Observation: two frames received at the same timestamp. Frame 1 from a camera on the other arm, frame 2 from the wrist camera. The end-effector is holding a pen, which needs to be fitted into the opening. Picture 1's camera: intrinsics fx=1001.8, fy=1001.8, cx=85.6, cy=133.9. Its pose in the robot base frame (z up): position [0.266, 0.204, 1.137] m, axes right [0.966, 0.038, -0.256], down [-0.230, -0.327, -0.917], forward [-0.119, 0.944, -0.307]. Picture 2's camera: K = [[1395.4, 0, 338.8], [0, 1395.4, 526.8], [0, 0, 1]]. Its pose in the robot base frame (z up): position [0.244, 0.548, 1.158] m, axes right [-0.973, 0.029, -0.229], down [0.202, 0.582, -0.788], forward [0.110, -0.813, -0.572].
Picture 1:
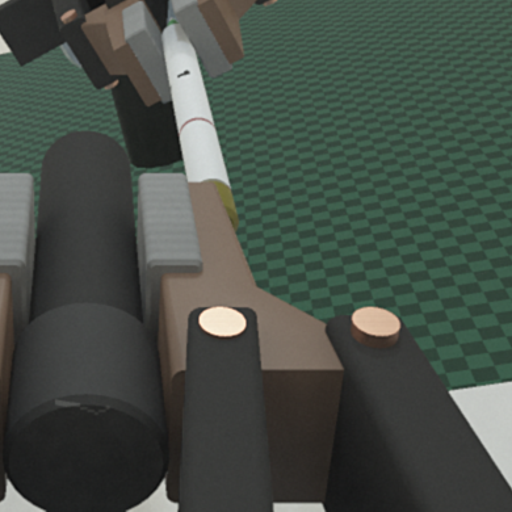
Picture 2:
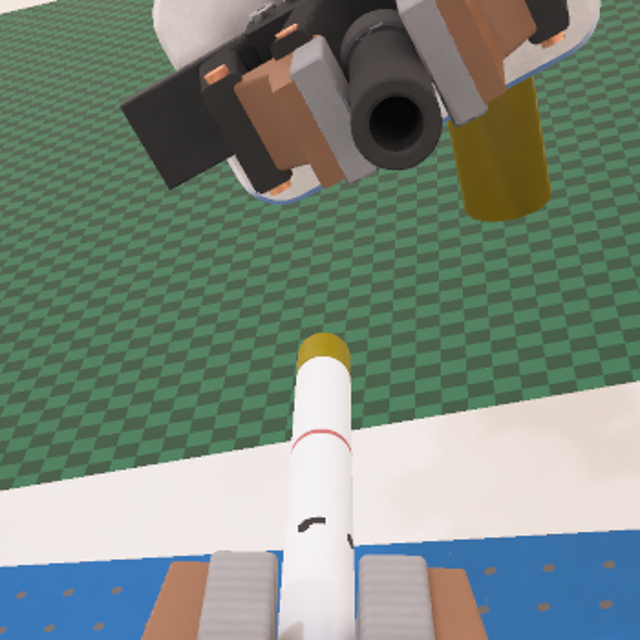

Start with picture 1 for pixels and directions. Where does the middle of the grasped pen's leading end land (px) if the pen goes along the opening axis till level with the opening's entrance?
(230, 282)
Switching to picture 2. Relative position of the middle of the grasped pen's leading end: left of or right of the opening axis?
left
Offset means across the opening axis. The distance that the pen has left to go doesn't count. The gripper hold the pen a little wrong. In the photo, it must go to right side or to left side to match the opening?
Right side
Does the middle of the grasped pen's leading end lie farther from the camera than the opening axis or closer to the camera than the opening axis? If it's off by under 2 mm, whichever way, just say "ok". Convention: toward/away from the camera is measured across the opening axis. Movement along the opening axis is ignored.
farther
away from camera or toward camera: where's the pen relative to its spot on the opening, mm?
away from camera, 28.9 mm
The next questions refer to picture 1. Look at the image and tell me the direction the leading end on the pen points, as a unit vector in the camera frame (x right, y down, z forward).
[0.00, 0.45, -0.89]
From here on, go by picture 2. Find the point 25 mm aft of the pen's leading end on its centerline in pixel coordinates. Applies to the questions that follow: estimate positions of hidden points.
(322, 423)
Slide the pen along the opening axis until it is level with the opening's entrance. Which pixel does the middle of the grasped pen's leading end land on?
(325, 315)
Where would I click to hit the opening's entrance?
(396, 124)
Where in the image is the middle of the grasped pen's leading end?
(324, 354)
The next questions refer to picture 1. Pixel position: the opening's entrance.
(86, 169)
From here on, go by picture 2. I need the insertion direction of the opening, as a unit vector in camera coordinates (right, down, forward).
[0.00, -0.47, 0.88]
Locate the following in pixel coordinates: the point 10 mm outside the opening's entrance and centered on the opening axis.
(399, 140)
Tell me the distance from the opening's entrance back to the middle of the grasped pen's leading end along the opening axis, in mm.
17.1
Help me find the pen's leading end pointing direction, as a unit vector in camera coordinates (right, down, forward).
[0.00, -0.47, 0.88]
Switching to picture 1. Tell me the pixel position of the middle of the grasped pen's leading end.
(218, 226)
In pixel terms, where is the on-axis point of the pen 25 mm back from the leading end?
(203, 159)
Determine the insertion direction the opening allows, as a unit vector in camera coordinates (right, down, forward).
[0.00, 0.45, -0.89]
